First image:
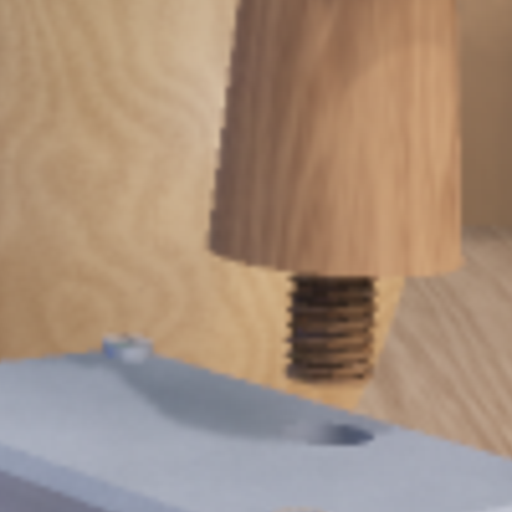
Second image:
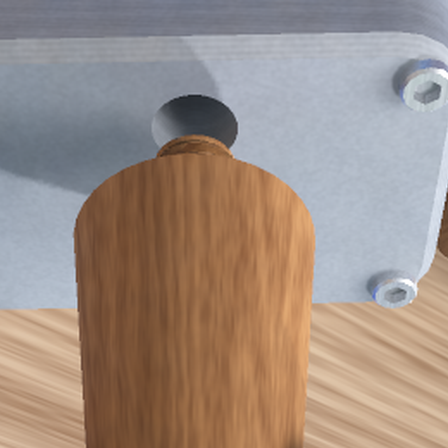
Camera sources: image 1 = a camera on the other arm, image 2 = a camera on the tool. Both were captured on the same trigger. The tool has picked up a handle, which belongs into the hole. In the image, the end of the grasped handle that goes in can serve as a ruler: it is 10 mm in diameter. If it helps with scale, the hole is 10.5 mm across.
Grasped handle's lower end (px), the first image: (328, 378)
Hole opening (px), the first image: (325, 434)
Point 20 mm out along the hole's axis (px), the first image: (335, 246)
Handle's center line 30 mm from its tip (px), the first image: (343, 83)
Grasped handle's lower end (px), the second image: (194, 164)
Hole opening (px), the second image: (194, 129)
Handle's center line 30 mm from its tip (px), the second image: (194, 366)
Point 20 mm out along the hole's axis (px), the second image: (194, 251)
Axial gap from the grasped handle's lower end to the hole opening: 6.1 mm
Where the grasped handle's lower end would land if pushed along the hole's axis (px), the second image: (194, 129)
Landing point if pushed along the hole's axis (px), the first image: (325, 434)

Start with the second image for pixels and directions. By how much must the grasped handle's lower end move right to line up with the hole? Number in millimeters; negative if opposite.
0.0

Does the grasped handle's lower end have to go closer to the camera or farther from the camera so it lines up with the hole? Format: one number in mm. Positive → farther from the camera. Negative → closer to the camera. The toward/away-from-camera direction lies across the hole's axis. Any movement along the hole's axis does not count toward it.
0.0

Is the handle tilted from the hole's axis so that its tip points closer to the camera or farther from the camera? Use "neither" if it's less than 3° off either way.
neither
